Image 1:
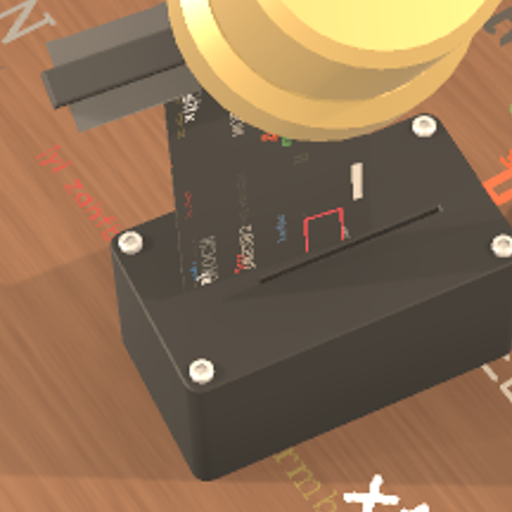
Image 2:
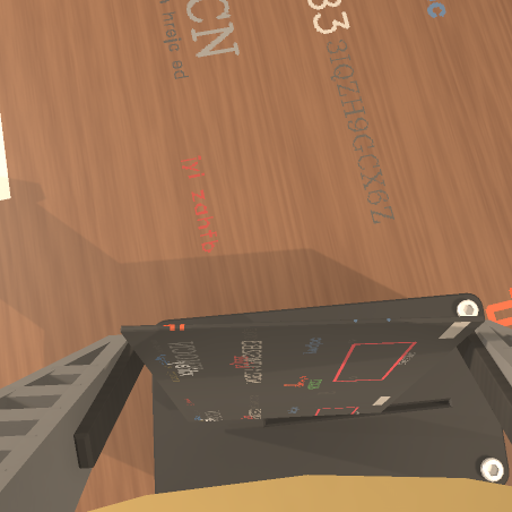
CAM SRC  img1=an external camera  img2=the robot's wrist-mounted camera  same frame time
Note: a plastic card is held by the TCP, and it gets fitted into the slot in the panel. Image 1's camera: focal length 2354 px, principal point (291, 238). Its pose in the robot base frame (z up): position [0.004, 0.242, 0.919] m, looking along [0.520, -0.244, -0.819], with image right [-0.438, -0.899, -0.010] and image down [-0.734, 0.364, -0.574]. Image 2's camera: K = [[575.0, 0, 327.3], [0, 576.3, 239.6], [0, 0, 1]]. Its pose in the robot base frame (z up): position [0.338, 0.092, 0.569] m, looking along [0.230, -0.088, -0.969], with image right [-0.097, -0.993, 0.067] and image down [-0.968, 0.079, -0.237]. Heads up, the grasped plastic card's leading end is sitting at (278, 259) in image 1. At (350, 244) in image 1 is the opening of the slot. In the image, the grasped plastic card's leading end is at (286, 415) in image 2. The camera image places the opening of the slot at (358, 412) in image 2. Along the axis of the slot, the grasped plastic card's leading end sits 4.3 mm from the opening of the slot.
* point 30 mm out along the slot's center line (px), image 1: (351, 178)
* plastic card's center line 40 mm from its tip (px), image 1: (270, 147)
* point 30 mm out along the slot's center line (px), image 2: (373, 418)
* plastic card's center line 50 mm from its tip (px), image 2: (296, 376)
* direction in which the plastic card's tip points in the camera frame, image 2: [-0.10, 0.43, 0.90]
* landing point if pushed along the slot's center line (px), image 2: (286, 414)
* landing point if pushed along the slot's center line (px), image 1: (278, 268)
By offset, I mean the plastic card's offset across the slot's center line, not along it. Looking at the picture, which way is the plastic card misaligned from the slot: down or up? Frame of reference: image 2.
Down
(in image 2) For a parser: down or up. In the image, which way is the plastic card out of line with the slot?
down
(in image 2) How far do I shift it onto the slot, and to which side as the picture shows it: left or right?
21.1 mm to the right
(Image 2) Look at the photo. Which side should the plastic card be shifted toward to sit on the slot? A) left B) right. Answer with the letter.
B
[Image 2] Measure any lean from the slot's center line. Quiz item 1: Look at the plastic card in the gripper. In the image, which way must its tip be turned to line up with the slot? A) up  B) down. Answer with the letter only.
A
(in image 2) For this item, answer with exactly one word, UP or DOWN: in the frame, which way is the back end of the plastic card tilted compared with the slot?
UP
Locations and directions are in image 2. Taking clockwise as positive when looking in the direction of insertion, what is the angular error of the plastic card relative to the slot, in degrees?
3.0°
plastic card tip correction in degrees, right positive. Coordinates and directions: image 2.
2.2
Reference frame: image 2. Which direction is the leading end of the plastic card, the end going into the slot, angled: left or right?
left
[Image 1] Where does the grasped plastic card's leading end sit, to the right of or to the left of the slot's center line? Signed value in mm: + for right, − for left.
-19.5
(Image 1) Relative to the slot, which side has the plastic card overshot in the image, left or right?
Left
